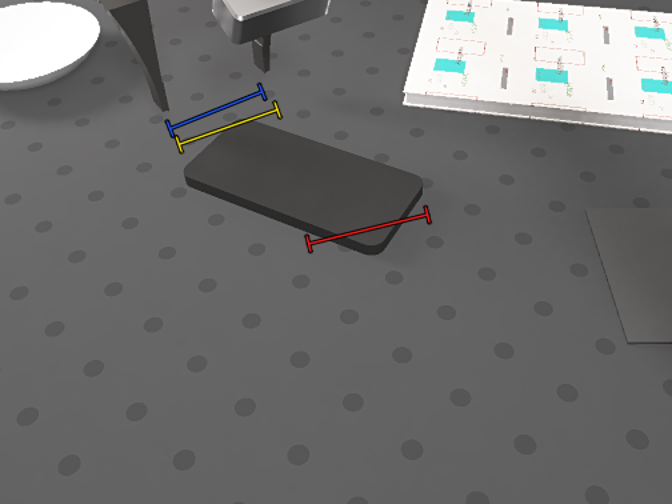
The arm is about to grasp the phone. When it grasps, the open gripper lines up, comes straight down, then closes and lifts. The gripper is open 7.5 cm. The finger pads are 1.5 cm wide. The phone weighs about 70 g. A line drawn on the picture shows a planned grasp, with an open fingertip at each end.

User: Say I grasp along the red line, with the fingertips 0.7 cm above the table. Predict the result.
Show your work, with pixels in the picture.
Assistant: Open fingertips: [308, 243] and [427, 214]
Way in: clear.
The fingers overlap it by 0.2 cm from their tips.
They meet a corner or a slope.
That's too steep for friction to hold.
Answer: It slips out as the fingers close.
